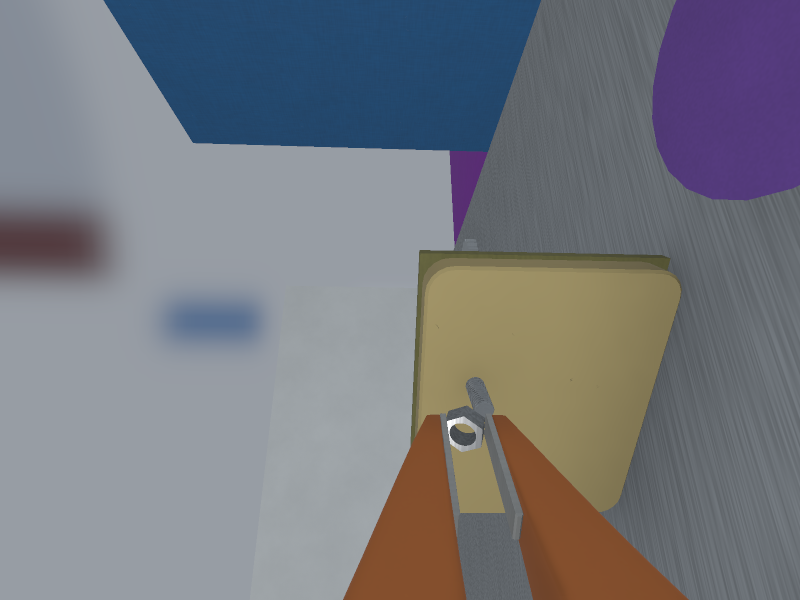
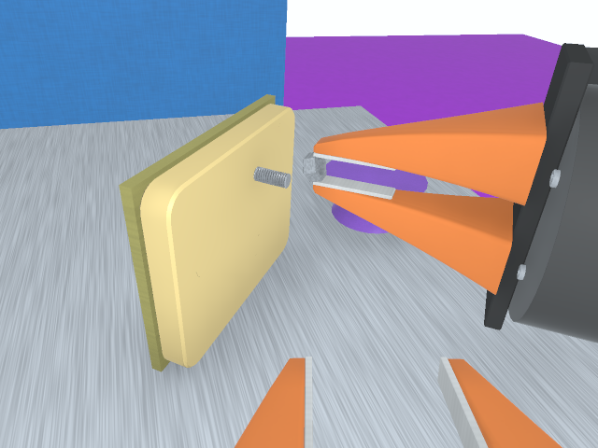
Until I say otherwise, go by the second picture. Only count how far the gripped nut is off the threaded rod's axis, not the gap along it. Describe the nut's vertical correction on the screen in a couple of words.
Move it down

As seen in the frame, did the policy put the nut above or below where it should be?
Above

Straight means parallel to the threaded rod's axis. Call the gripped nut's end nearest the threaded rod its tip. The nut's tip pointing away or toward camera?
away

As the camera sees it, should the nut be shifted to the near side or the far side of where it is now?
the far side

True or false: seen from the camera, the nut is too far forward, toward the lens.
True

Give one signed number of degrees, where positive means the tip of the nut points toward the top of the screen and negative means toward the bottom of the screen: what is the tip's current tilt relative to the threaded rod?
-18

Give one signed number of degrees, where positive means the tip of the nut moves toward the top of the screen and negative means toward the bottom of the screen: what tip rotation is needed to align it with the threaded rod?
18
